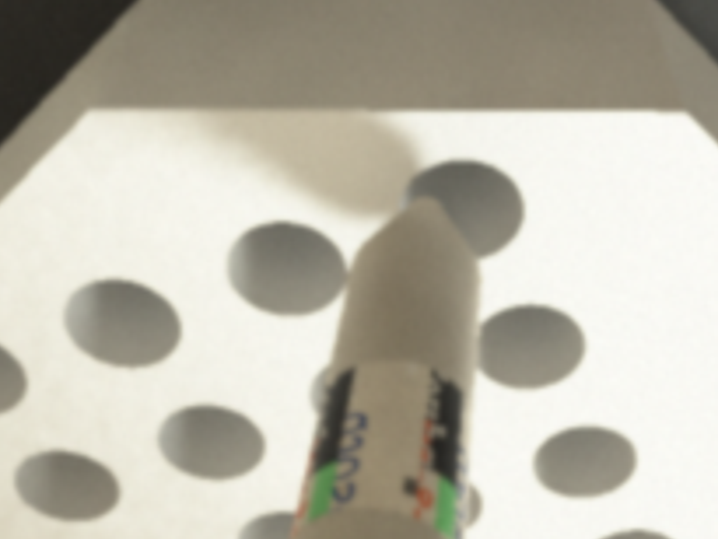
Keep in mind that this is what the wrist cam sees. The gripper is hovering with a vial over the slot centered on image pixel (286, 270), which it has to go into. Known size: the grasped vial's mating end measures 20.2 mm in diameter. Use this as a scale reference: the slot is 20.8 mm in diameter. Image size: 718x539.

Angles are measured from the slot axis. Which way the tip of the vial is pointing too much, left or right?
It points too much to the right.
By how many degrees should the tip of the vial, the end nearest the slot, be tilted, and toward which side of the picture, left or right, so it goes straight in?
4° to the left
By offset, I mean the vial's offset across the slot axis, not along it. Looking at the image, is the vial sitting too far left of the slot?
No
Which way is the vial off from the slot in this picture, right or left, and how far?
Right, 22.0 mm
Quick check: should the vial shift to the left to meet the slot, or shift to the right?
It should shift to the left.
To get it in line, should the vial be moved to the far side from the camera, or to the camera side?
To the far side from the camera, 16.0 mm.
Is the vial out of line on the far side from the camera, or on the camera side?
On the camera side, 16.0 mm.
